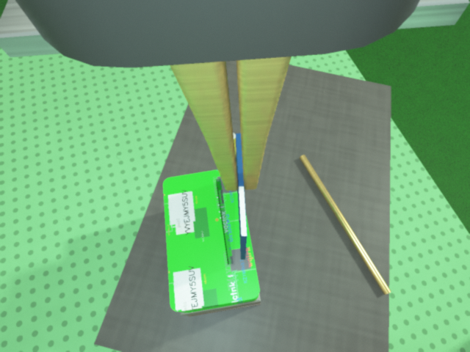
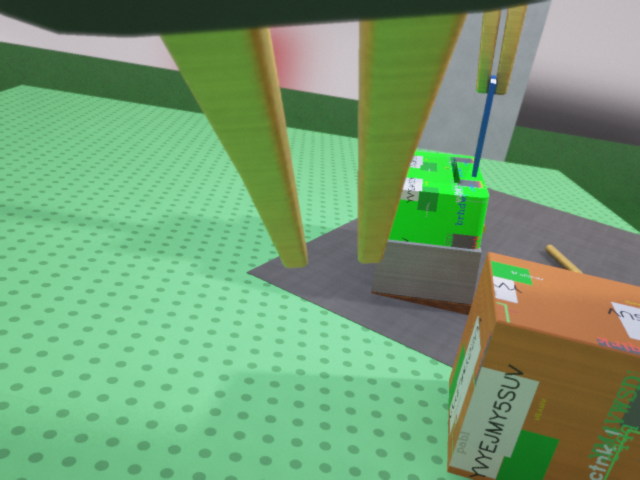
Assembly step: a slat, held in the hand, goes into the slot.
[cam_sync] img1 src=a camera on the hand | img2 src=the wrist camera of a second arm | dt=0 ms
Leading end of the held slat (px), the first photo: (240, 214)
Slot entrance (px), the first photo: (223, 218)
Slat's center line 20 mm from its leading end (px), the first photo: (240, 202)
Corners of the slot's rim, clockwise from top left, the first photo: (215, 179), (220, 178), (233, 263), (227, 264)
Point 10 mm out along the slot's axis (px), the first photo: (222, 213)
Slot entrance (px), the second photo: (455, 169)
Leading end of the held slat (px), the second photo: (475, 166)
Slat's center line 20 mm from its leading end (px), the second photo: (482, 132)
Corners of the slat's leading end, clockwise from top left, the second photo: (474, 156), (479, 157), (476, 178), (471, 177)
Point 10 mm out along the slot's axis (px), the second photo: (457, 152)
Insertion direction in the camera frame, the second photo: [-0.06, 0.92, 0.38]
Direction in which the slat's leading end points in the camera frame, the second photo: [-0.10, 0.93, 0.36]
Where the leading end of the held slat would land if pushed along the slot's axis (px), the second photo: (474, 171)
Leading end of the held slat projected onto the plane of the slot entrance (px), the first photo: (240, 215)
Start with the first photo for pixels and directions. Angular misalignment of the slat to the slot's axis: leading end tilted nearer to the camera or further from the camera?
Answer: Nearer
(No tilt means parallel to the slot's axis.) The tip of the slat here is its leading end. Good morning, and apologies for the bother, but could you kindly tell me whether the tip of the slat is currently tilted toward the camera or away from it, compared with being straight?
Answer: Toward
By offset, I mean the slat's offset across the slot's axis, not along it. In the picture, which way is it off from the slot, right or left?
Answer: right
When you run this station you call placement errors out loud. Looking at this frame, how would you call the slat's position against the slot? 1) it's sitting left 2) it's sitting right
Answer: 2
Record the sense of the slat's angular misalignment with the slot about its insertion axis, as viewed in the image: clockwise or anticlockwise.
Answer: clockwise
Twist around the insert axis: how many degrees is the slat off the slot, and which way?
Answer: 6°, clockwise
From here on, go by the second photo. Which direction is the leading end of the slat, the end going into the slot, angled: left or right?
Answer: left
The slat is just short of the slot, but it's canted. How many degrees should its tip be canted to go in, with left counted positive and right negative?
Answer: -2°
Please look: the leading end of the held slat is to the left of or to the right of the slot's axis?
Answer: Right
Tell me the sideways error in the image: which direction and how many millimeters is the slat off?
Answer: Right, 11.3 mm
